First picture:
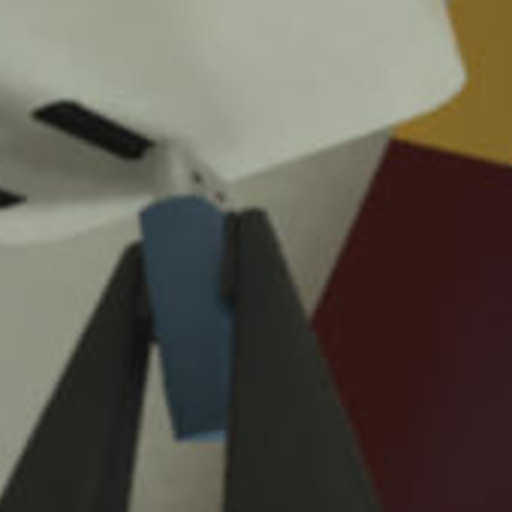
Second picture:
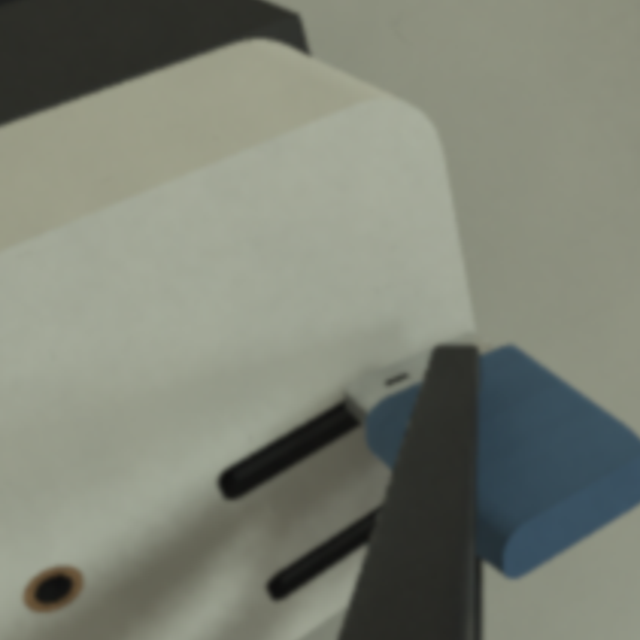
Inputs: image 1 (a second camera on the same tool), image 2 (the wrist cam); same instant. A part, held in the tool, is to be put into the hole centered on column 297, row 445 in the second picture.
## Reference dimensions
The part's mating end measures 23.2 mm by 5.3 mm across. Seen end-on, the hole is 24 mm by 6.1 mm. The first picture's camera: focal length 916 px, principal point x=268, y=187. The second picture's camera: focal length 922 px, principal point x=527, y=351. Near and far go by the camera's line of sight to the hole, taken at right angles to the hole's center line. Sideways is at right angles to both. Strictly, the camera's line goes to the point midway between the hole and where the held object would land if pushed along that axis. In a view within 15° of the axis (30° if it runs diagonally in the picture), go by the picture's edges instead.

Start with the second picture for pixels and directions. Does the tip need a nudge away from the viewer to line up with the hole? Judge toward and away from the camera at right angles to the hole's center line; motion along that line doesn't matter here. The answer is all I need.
no

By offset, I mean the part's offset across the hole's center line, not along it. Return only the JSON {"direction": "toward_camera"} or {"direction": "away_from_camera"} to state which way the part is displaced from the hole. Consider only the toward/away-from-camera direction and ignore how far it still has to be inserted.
{"direction": "away_from_camera"}

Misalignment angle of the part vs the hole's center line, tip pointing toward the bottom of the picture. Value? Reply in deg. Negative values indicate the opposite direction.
-1

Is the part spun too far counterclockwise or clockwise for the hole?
Clockwise

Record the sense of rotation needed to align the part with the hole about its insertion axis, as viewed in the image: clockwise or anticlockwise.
anticlockwise

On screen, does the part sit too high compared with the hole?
Yes
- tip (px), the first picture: x=187, y=167
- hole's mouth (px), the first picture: x=102, y=133
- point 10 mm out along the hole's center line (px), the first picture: x=114, y=207
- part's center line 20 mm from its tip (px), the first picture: x=210, y=302
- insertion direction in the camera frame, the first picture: [-0.20, -0.93, 0.31]
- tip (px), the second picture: x=413, y=369
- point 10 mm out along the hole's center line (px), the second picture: x=333, y=482
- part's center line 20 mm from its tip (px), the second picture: x=495, y=438
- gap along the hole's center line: 0.3 mm
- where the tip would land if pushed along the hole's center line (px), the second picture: x=412, y=368
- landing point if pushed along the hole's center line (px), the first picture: x=187, y=165
